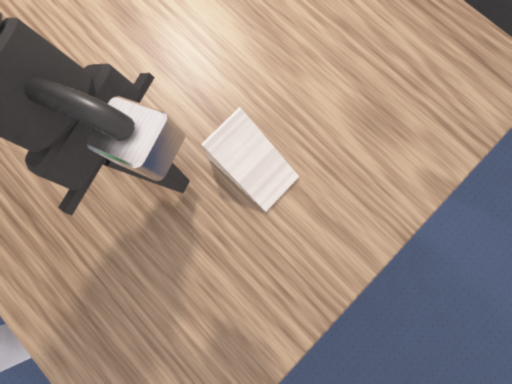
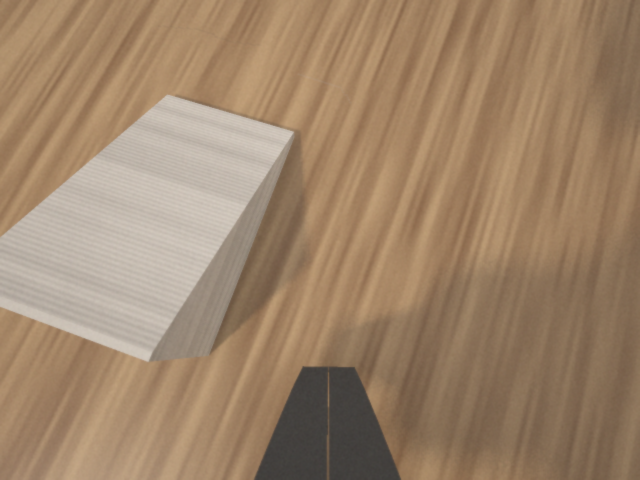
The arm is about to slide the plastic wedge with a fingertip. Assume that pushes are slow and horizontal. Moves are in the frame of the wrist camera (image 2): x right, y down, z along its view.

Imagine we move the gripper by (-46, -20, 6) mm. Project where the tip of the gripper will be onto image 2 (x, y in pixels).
(169, 297)

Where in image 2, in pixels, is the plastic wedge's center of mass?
(155, 236)

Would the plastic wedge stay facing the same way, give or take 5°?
No

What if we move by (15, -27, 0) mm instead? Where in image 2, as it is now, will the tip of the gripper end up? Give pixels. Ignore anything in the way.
(382, 274)
